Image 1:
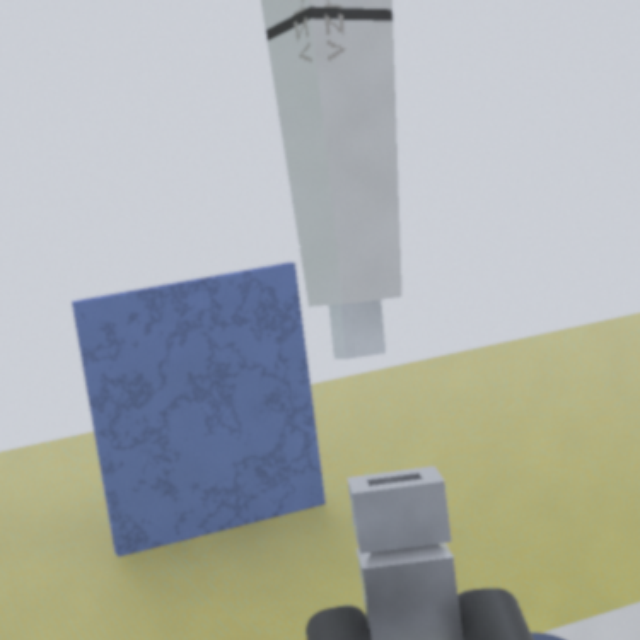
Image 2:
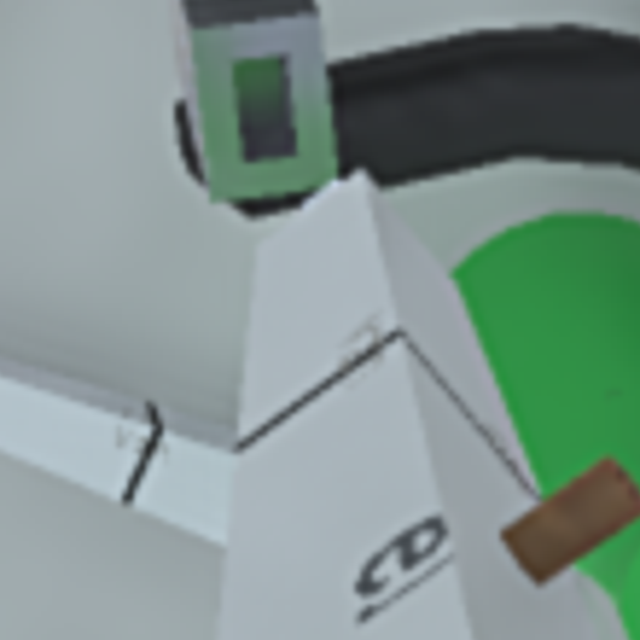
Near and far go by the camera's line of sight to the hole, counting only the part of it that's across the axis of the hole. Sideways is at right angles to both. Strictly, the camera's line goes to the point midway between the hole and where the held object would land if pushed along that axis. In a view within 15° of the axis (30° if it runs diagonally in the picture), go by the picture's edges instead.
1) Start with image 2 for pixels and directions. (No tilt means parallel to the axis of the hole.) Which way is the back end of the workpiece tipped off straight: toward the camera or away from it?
The back end is tipped toward the camera.
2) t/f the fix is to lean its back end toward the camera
false
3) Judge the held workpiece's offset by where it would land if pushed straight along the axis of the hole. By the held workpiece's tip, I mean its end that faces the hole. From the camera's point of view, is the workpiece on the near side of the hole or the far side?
The far side.
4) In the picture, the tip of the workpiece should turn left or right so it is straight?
left
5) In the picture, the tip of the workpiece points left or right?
right
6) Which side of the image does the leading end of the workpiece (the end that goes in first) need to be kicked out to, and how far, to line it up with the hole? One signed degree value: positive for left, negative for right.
3.3°
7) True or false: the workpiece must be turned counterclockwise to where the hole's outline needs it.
False
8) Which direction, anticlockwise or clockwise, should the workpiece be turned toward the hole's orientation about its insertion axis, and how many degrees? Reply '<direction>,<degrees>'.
clockwise,31.5
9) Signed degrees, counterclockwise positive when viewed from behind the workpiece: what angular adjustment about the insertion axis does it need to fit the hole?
-31.5
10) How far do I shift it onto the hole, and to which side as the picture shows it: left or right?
2.0 mm to the left
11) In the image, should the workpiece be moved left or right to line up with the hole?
Left
